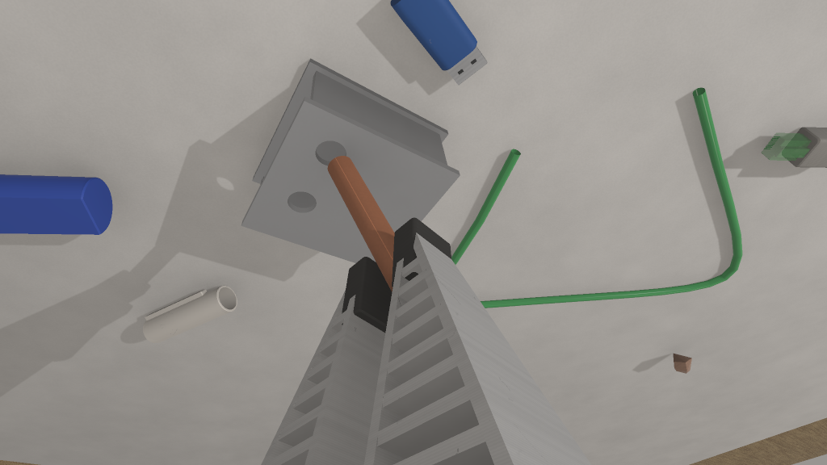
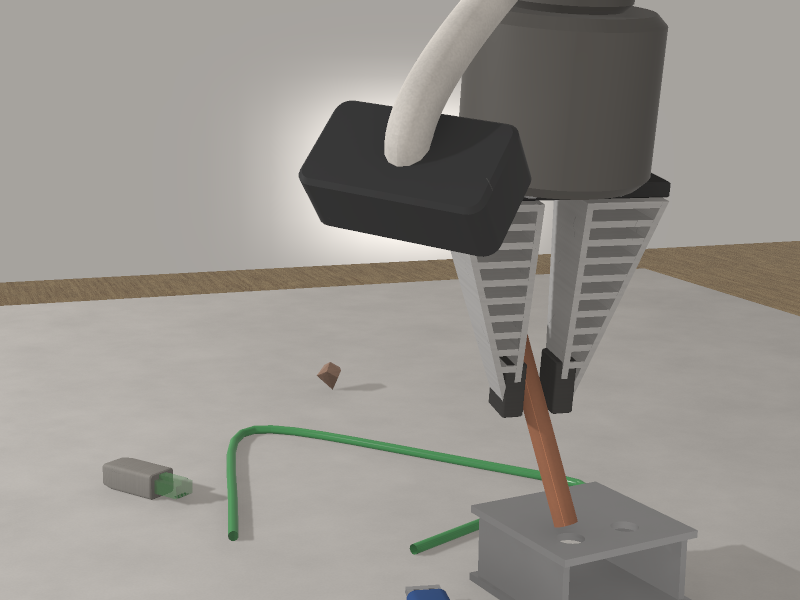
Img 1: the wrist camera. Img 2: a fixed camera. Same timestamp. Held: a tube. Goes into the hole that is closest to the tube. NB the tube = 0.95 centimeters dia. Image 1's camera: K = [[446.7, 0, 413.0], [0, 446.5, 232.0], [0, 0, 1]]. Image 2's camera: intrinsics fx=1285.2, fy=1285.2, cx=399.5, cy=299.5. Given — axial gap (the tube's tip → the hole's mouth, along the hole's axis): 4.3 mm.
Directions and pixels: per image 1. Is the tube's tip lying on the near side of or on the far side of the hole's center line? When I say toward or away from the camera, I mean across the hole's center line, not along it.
far side
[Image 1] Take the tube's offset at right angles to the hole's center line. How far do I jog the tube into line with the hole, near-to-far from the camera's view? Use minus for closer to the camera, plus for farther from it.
-2.3 mm
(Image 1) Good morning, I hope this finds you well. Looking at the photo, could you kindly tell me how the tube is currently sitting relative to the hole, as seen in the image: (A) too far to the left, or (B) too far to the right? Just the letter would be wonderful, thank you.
B
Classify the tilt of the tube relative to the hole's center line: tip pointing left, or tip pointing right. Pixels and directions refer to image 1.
left
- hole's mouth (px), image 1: (331, 153)
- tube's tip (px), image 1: (340, 166)
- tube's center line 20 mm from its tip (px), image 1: (359, 201)
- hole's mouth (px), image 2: (570, 538)
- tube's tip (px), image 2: (566, 524)
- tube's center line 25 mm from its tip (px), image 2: (549, 462)
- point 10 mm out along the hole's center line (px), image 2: (571, 514)
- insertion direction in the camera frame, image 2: [-0.01, 0.98, 0.20]
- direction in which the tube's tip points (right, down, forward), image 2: [0.26, 0.97, -0.04]
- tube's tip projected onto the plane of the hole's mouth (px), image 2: (565, 534)
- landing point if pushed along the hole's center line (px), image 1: (340, 159)
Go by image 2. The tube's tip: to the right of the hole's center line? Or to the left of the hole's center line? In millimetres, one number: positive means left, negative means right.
2.0
